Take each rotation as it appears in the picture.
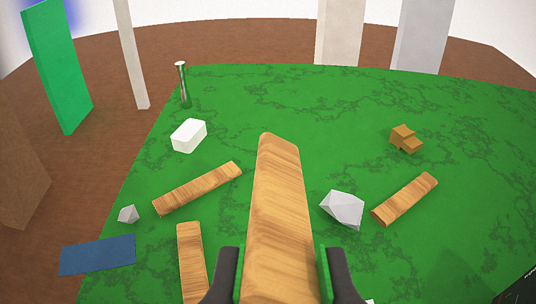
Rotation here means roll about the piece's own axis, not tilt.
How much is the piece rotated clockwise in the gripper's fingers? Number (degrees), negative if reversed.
28

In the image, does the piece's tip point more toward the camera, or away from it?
Away
